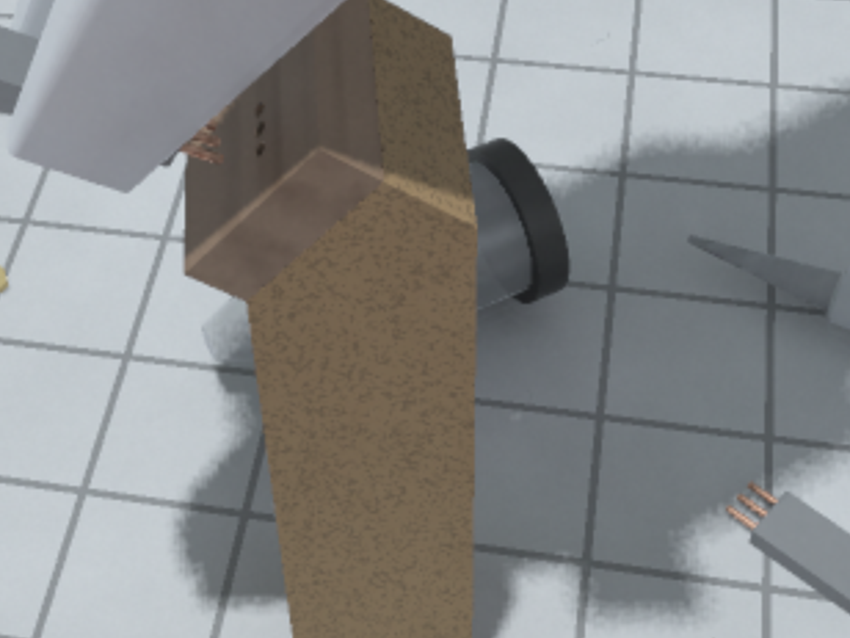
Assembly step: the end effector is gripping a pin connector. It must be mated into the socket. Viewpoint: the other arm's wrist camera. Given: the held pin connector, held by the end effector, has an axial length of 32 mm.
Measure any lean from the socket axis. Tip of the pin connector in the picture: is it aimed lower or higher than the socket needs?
higher
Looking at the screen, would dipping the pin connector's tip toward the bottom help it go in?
Yes
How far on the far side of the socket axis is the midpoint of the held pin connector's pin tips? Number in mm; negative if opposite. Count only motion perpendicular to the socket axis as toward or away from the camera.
3.2
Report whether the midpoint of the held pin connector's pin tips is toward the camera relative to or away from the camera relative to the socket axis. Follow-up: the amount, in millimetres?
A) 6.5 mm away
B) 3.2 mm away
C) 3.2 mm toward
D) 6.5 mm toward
B
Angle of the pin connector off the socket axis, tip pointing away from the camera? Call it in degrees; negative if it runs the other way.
-3
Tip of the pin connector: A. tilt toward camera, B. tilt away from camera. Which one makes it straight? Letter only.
B
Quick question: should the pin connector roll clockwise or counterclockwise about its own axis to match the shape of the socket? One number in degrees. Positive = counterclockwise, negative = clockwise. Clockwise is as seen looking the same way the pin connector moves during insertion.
-10
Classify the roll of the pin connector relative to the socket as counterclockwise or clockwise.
counterclockwise
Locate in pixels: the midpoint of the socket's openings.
x=259, y=129
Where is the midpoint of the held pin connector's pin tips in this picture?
x=217, y=142
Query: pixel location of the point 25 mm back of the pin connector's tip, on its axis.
x=41, y=82
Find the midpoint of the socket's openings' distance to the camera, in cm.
22.7 cm
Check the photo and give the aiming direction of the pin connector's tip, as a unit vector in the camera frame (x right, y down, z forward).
[0.86, 0.31, 0.40]
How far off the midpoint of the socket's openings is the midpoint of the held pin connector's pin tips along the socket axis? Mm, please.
3.0 mm
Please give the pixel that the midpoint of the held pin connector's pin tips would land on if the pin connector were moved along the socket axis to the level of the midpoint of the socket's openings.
x=236, y=151
